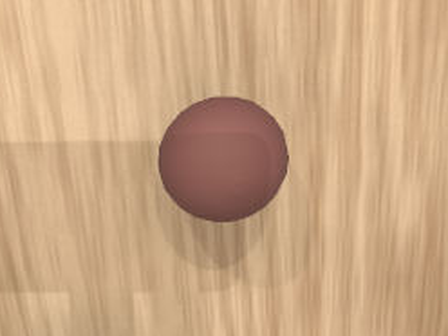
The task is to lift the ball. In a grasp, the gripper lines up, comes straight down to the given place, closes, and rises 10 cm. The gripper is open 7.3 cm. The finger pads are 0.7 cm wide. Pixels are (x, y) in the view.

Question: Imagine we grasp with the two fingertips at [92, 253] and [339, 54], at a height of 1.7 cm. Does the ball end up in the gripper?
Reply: Yes
